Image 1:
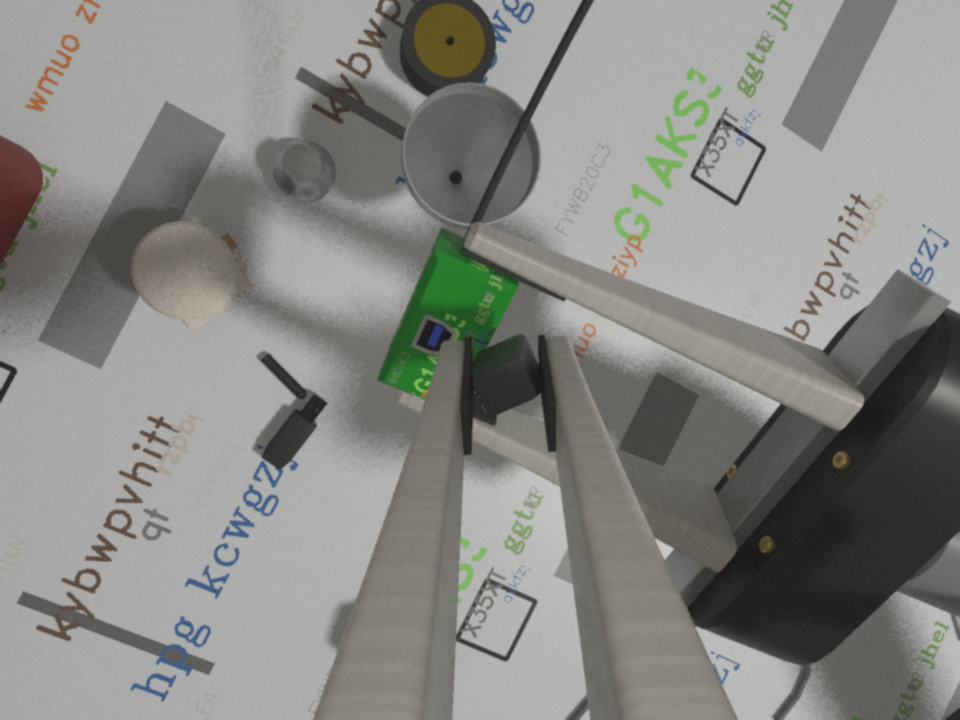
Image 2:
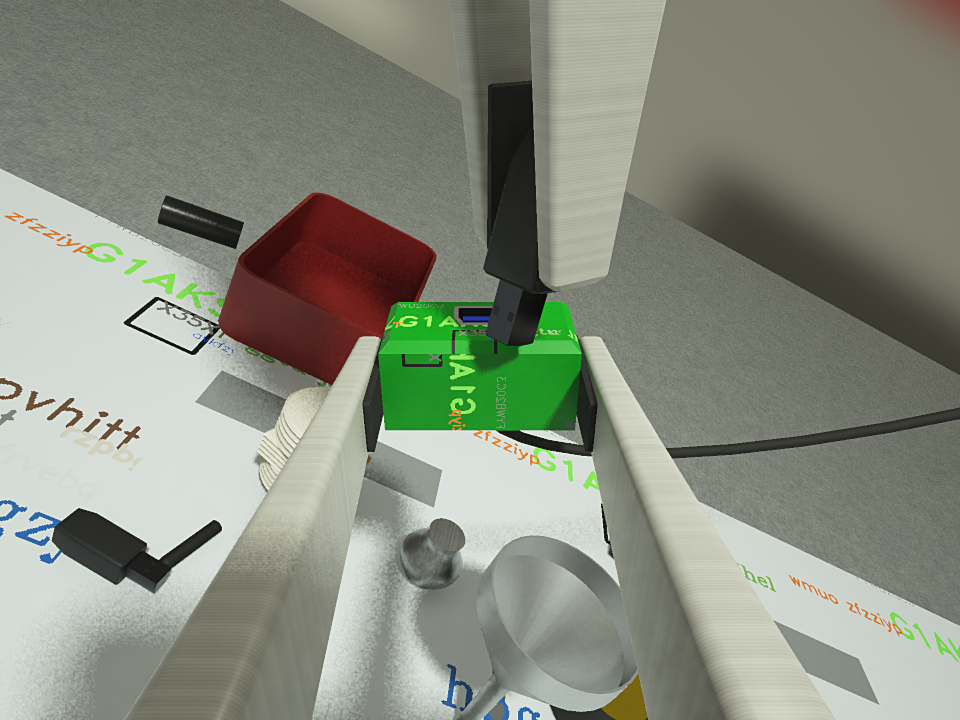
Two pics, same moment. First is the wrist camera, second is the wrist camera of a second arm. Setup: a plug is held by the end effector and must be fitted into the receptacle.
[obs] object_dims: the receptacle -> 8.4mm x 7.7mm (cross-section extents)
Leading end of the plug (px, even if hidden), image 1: (508, 353)
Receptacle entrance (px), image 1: (434, 337)
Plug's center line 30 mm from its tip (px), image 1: (505, 378)
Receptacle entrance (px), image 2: (476, 315)
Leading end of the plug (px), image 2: (506, 338)
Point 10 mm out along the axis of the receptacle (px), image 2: (476, 274)
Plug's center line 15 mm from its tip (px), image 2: (526, 266)
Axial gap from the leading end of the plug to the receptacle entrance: 4.1 mm
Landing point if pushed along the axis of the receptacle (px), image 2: (506, 356)
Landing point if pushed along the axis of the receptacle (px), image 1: (508, 346)
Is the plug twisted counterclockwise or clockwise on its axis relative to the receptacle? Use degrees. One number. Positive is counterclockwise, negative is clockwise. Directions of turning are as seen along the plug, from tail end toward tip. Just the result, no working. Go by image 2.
-40
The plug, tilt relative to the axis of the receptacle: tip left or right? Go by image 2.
Left
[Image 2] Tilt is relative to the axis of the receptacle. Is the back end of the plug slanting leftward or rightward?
It slants rightward.
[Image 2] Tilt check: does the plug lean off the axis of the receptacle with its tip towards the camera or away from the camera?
Towards
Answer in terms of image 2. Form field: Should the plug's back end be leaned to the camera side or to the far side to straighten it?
The back end should be leaned 9° to the camera side.
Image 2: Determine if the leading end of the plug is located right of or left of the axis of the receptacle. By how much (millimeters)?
Right, 6.4 mm
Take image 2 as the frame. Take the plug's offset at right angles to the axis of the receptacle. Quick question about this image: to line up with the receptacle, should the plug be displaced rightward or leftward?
It should be displaced leftward.
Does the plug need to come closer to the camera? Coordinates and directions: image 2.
No.
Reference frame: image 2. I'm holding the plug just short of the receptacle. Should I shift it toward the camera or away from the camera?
I should shift it away from the camera.
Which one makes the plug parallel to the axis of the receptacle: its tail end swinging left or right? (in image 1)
Right
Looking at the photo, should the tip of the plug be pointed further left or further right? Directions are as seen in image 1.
It should be pointed further left.
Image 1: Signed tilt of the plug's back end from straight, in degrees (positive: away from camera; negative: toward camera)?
-16°
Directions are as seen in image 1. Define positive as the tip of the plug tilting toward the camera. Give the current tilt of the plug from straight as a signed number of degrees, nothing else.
-16
